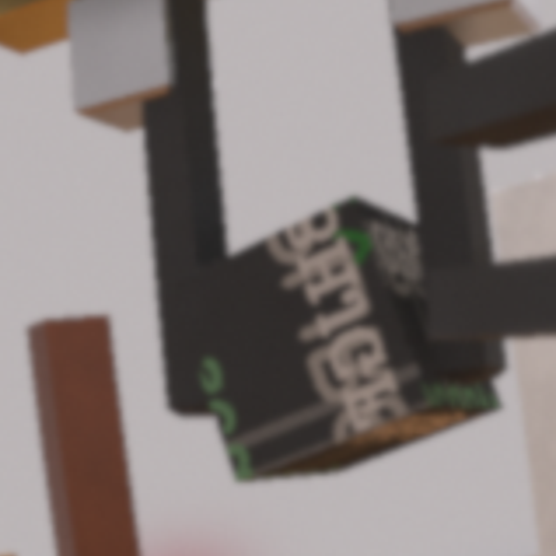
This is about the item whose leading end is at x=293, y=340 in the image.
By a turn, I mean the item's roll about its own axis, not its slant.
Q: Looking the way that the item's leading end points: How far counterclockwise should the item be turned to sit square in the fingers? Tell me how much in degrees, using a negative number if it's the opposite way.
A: 14

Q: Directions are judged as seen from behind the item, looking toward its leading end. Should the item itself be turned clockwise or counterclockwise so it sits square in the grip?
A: Counterclockwise

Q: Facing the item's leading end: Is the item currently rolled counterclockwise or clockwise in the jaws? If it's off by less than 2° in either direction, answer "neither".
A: Counterclockwise

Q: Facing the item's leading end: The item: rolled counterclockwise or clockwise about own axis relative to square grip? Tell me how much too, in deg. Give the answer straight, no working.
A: Counterclockwise, 14°
